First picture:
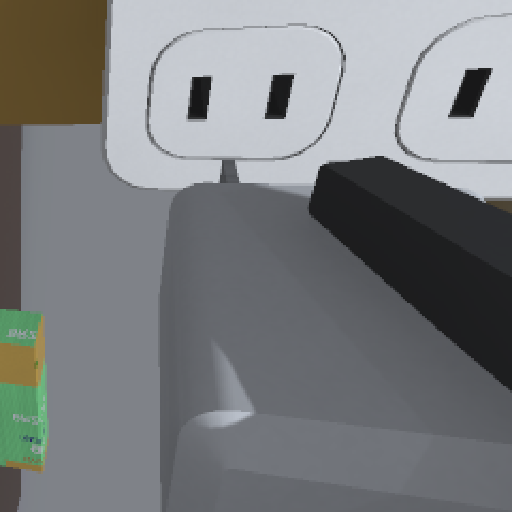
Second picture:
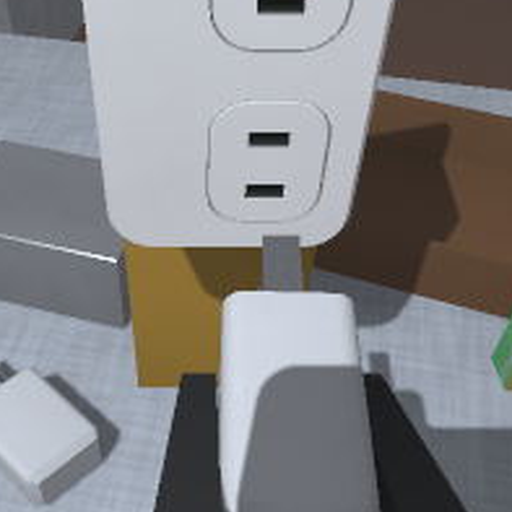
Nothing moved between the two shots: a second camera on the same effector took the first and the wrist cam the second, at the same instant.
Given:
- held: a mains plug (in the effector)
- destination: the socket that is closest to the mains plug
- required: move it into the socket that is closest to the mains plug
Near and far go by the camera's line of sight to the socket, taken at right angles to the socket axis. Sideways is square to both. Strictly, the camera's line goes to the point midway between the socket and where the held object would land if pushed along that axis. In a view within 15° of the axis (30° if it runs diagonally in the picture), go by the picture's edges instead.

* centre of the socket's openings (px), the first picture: (238, 97)
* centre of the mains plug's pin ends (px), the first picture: (275, 180)
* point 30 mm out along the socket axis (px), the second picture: (276, 270)
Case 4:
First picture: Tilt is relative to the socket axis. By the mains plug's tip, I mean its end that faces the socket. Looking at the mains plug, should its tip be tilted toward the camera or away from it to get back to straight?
toward
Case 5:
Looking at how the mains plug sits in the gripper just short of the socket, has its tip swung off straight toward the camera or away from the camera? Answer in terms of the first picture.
Its tip has swung 2° away from the camera.
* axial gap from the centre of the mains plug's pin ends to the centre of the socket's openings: 31 mm
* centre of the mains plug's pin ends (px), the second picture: (277, 264)
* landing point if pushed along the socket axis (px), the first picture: (252, 97)
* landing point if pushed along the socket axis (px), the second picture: (267, 157)
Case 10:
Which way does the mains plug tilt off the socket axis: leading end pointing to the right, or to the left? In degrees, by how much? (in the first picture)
1° left
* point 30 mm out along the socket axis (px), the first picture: (256, 177)
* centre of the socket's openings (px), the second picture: (266, 166)
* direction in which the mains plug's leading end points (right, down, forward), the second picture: [0.04, -0.79, 0.61]
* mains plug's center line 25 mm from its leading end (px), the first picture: (309, 282)
